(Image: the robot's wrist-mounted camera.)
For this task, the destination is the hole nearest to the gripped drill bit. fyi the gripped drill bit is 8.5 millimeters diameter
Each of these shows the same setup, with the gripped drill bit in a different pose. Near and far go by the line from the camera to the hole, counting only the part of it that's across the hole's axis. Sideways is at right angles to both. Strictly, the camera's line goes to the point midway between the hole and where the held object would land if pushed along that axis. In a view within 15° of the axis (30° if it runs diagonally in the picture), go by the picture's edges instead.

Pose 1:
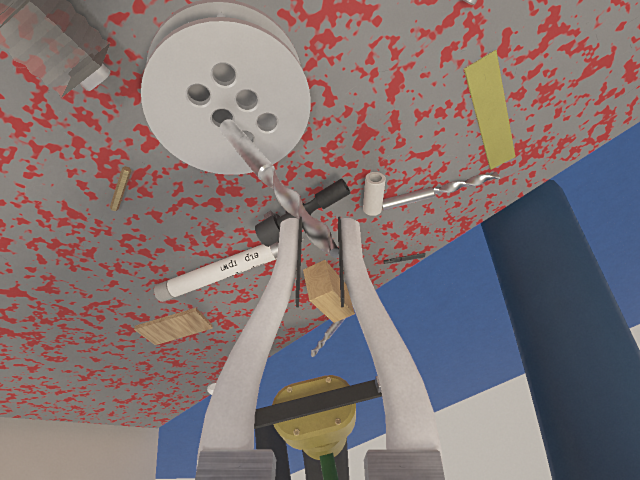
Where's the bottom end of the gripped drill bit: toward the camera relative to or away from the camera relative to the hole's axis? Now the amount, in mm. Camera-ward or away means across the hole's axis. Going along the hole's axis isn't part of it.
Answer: Toward, 1.4 mm
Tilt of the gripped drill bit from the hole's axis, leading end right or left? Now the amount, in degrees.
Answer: Left, 21.3 degrees
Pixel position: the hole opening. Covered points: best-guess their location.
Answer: (222, 119)
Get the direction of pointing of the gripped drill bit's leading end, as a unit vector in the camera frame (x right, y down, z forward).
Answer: [-0.54, -0.64, 0.55]

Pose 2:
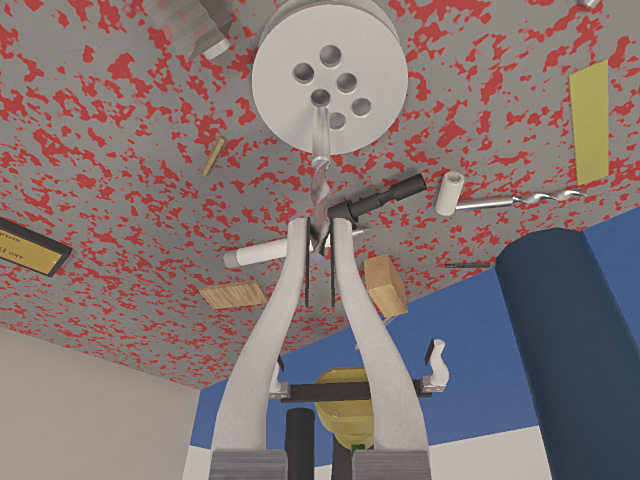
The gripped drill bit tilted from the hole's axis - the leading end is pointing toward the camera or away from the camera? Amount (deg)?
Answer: 0.0 degrees
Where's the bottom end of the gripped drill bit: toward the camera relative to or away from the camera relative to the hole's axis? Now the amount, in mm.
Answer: 0.0 mm
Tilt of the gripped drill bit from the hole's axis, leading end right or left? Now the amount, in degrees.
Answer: Right, 0.4 degrees
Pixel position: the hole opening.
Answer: (320, 99)
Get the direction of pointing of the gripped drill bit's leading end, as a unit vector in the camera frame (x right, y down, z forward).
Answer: [0.01, -0.75, 0.66]

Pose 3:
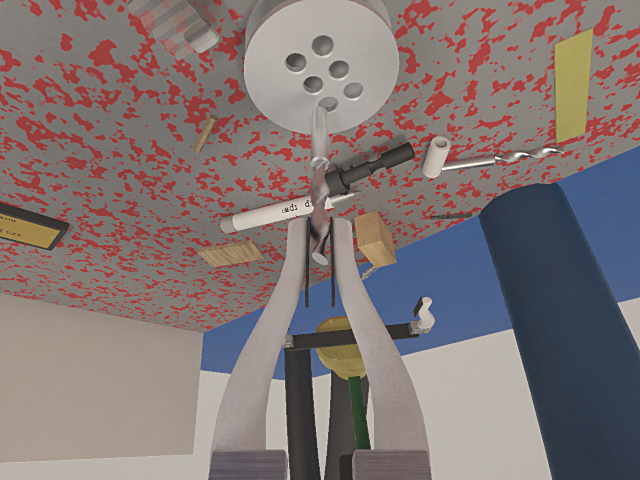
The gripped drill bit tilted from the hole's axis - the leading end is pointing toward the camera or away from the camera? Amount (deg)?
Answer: Away, 11.3 degrees
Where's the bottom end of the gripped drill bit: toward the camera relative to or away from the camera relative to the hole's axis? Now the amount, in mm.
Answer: Away, 0.3 mm
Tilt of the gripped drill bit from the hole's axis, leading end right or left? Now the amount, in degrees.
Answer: Right, 3.0 degrees
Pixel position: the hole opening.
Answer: (313, 85)
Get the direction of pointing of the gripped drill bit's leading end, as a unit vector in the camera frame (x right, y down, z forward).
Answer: [0.00, -0.75, 0.66]

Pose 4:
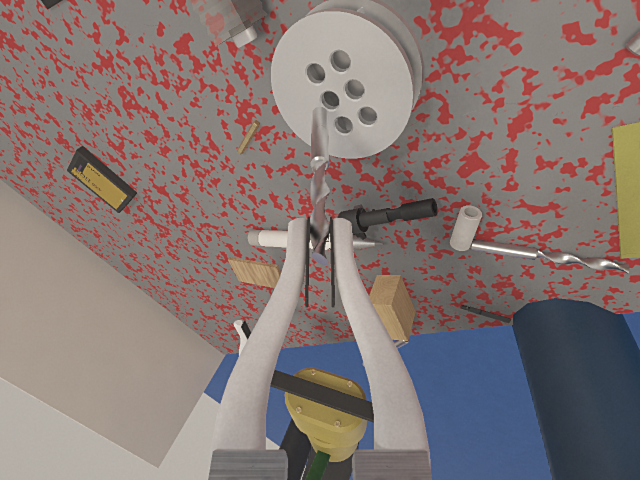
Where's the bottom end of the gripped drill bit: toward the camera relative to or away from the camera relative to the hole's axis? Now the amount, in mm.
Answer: Toward, 5.3 mm
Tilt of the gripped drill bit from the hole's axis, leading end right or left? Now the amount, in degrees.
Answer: Left, 18.6 degrees
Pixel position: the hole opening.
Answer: (329, 101)
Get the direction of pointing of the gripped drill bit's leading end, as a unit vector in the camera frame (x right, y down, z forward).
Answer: [0.00, -0.75, 0.66]
